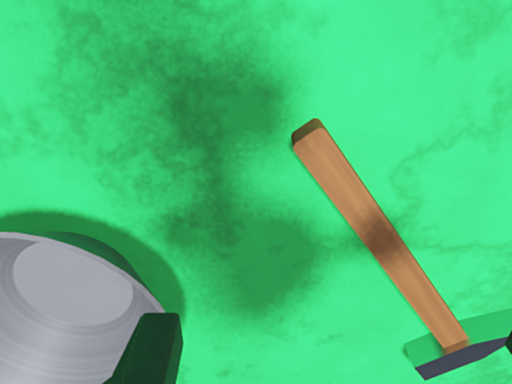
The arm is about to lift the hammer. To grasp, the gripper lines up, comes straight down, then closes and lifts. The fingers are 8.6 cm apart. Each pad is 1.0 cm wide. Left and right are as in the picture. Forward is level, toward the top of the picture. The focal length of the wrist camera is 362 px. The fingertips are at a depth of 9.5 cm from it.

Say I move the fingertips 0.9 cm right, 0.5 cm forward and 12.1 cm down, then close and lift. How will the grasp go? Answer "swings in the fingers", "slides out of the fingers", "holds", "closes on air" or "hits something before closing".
swings in the fingers

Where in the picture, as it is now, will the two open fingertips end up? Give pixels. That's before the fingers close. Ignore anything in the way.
(236, 137) and (395, 137)

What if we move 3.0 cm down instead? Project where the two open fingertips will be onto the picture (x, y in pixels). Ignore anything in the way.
(197, 253) and (455, 253)
